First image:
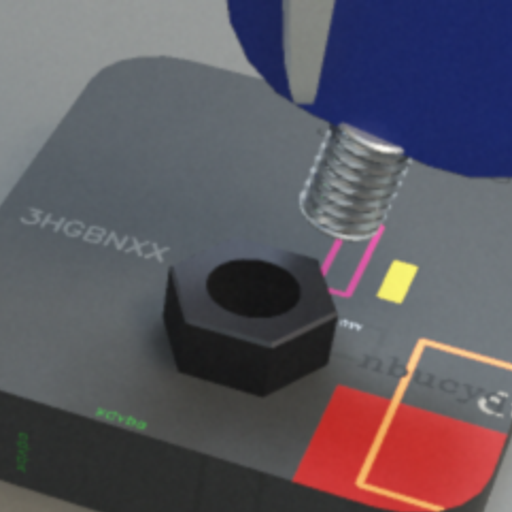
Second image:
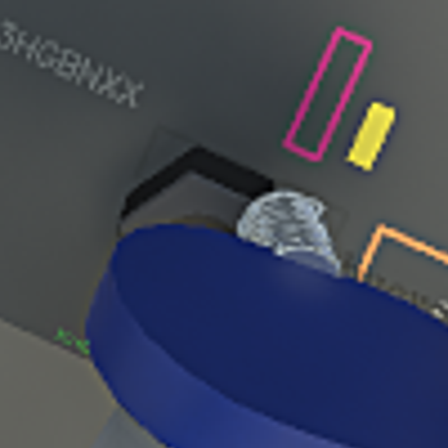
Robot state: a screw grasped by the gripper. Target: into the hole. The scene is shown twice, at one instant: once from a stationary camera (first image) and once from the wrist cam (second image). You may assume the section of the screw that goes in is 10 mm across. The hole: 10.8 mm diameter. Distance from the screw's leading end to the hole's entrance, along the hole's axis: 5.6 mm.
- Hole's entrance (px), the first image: [253, 288]
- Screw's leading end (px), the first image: [338, 216]
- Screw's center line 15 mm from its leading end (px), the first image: [387, 104]
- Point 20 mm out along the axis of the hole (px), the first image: [279, 136]
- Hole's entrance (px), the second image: [198, 260]
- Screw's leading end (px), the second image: [279, 233]
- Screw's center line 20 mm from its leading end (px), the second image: [308, 334]
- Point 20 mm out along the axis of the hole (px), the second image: [176, 362]
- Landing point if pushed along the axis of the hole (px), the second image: [282, 209]
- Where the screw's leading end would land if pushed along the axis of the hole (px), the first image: [330, 256]
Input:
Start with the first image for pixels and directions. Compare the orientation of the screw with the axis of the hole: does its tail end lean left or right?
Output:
Right
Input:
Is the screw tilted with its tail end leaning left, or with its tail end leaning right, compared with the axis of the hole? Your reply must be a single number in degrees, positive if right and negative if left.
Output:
11
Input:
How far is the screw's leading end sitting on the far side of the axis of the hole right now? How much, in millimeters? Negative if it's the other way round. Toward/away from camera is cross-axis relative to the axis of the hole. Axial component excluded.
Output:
8.1
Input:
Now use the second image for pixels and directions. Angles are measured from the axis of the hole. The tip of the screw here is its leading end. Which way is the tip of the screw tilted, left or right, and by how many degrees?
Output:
Left, 11 degrees
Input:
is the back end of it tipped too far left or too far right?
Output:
right
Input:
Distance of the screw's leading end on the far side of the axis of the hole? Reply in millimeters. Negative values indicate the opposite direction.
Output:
-7.5
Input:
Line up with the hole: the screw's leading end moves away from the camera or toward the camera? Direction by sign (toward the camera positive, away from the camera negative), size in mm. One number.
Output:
-7.5
